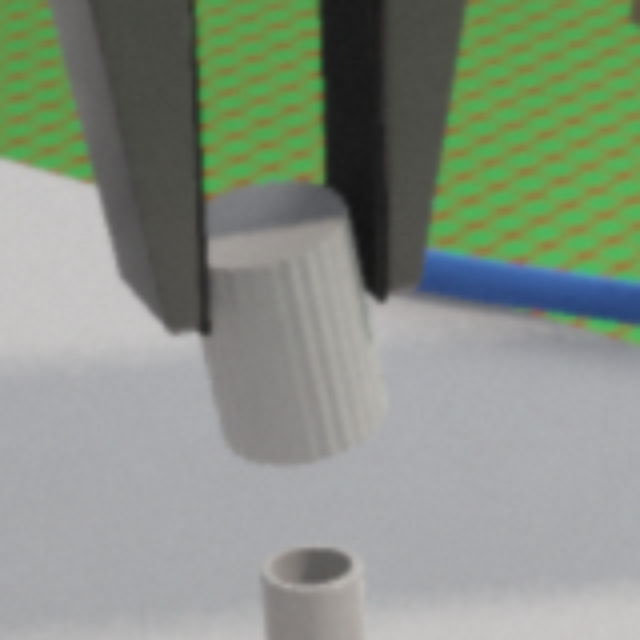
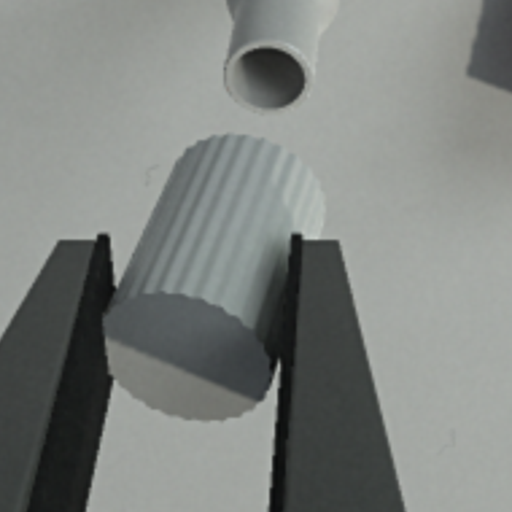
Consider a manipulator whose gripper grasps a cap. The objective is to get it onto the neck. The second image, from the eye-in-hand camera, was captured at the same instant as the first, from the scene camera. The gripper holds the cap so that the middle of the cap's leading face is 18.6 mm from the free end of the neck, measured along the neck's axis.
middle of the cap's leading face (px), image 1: [305, 419]
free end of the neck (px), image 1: [310, 566]
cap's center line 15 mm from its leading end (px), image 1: [277, 295]
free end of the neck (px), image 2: [268, 78]
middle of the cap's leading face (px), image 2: [248, 196]
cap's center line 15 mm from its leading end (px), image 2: [209, 295]
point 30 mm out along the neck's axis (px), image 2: [240, 243]
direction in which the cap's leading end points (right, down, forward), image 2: [0.19, -0.53, 0.83]
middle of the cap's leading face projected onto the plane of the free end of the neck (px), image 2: [264, 99]
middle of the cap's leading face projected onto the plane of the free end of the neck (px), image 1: [315, 579]

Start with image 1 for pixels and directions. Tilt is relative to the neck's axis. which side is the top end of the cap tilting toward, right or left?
left

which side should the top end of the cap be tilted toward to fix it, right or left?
right

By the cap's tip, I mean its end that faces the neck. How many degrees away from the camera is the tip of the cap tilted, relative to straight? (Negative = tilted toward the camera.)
6°

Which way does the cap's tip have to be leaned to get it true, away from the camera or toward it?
Toward

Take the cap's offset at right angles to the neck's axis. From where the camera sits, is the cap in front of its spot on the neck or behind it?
in front

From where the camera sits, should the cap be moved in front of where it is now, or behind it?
behind
